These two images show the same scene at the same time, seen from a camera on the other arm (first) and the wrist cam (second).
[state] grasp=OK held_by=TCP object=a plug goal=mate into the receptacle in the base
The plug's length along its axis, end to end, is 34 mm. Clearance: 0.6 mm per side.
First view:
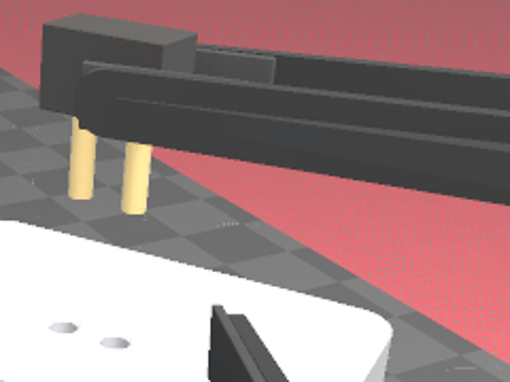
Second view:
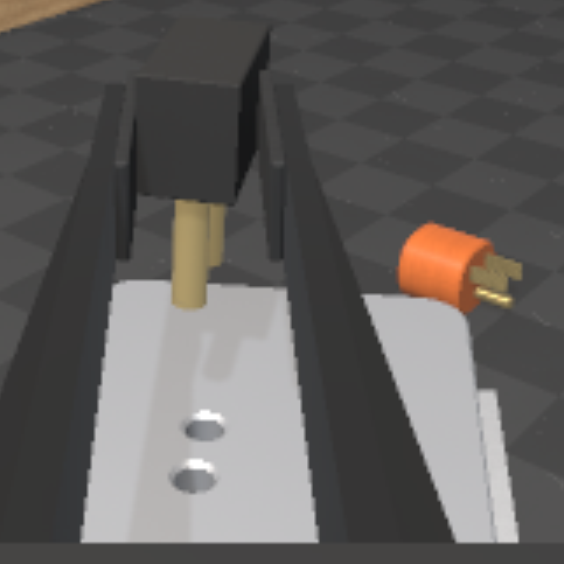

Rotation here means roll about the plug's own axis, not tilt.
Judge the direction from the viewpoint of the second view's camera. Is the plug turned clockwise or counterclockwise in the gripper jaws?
Clockwise

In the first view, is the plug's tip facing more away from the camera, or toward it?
Away
